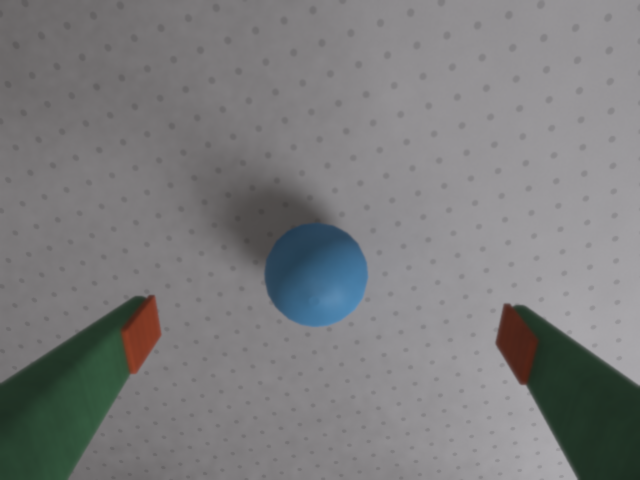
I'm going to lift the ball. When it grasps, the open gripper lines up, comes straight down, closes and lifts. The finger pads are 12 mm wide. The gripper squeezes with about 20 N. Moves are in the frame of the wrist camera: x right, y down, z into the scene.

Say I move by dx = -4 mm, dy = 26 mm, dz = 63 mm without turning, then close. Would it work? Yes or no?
No

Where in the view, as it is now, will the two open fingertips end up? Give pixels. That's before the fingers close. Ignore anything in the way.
[209, 349] and [419, 355]
